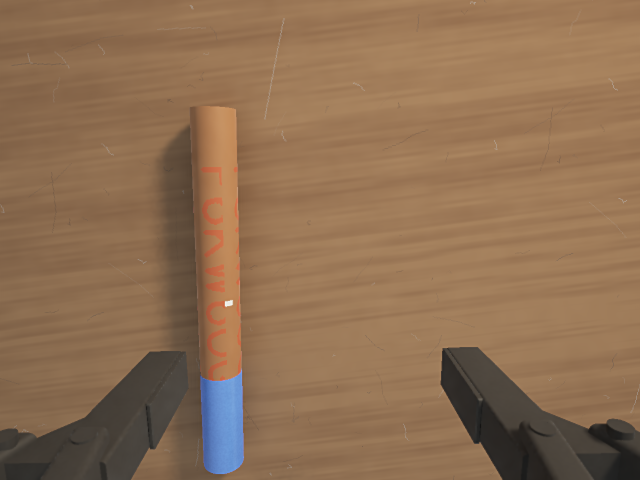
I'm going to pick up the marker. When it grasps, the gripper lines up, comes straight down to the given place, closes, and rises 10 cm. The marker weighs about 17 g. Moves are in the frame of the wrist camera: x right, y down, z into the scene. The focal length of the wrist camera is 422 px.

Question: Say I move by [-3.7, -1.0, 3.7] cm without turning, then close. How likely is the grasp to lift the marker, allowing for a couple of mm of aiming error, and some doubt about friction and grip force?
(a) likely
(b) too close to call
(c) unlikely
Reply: b

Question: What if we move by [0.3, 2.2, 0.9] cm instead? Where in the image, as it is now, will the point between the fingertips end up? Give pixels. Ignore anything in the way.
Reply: [325, 428]

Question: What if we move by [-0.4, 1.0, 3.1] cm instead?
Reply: [305, 368]
